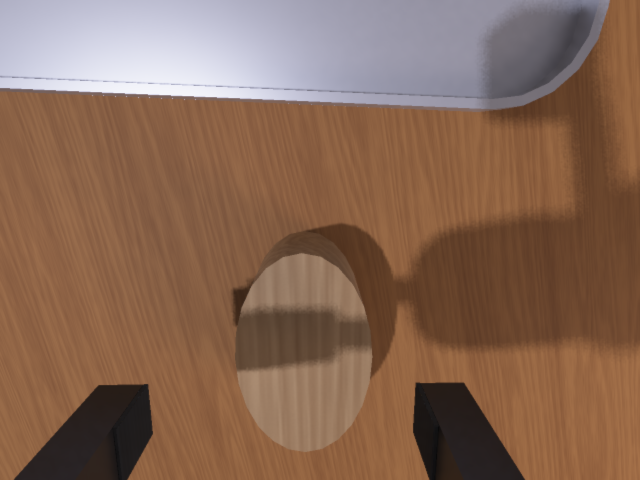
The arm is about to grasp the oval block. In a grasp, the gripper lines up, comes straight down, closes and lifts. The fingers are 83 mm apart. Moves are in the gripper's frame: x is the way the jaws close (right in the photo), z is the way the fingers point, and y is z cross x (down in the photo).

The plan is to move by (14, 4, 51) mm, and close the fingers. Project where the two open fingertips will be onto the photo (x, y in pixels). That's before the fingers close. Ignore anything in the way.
(228, 345) and (418, 344)

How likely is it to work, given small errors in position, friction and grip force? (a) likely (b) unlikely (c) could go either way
a
